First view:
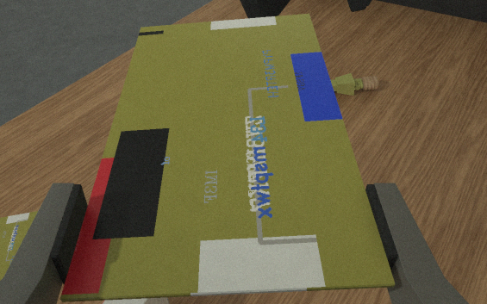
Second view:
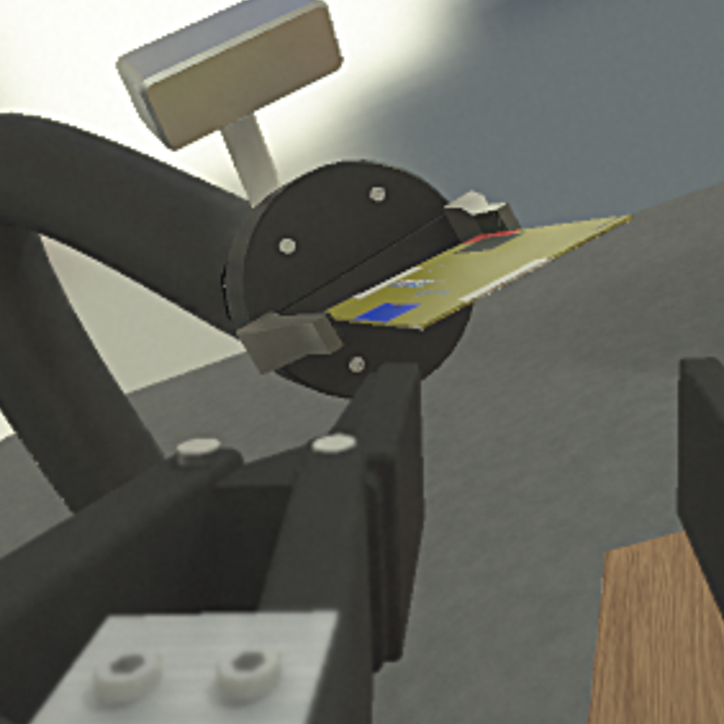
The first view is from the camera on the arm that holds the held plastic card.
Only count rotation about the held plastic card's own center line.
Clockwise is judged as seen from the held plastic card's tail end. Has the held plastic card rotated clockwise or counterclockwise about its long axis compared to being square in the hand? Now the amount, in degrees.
5° counterclockwise
